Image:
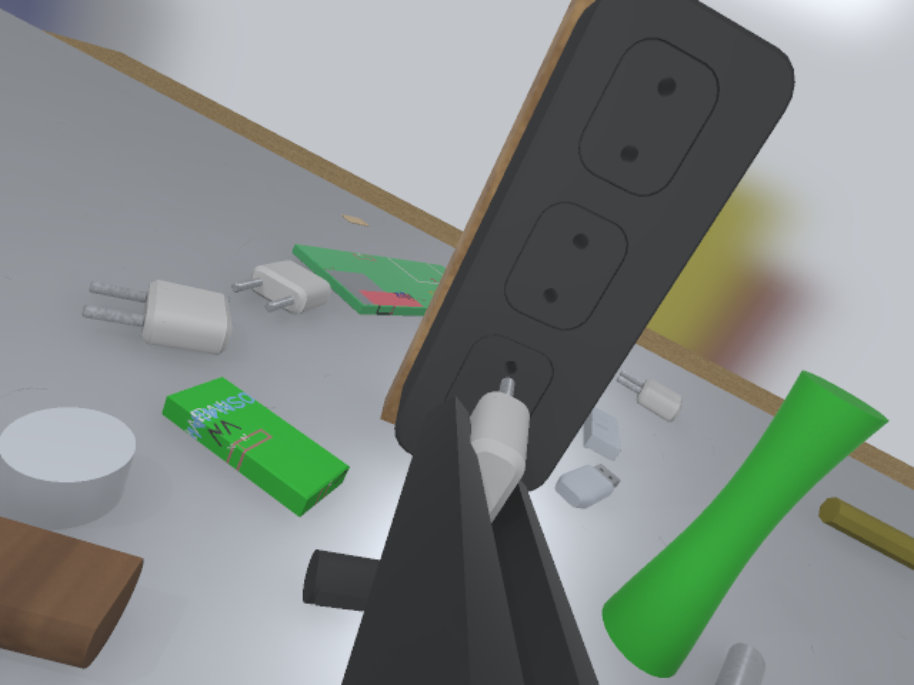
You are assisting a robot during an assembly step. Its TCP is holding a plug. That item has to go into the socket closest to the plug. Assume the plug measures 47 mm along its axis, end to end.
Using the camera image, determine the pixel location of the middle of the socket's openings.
(497, 390)
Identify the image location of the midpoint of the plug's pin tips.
(494, 405)
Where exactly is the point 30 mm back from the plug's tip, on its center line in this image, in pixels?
(483, 458)
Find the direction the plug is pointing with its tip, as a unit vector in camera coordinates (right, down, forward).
[0.17, -0.37, 0.91]
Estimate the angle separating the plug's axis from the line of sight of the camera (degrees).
29°
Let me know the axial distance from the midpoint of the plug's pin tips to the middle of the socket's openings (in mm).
8.7 mm
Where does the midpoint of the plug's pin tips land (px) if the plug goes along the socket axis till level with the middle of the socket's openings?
(493, 393)
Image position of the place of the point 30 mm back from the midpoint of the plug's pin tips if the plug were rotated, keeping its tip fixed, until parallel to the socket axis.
(502, 460)
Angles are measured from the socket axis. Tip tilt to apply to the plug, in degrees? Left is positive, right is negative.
+10°
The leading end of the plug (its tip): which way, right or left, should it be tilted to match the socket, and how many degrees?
Left, 10°
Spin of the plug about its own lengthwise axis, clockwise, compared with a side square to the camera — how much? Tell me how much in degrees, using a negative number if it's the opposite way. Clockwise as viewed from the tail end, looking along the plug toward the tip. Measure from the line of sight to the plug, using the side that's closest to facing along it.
16
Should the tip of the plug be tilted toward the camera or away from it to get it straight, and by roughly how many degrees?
Toward the camera, 2°
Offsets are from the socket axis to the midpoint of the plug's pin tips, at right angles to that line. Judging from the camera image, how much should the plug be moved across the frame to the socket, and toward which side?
1.7 mm toward the right
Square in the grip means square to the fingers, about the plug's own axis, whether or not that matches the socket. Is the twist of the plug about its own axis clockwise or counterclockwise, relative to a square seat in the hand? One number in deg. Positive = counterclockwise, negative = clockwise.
32
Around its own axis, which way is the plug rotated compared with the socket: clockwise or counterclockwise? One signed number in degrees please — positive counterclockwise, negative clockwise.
0
